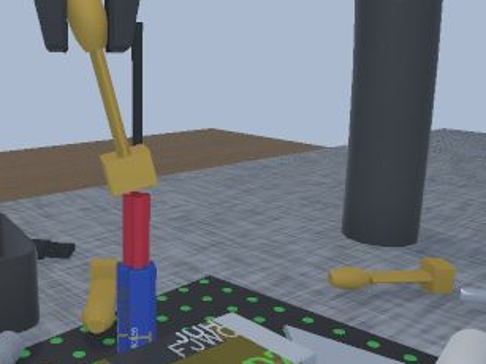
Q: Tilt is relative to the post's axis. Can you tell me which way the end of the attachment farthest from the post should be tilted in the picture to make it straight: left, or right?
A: Right
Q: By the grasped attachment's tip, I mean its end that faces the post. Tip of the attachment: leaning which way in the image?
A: Right
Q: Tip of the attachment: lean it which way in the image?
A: Left
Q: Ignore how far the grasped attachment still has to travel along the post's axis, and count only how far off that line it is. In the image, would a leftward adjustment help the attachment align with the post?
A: No
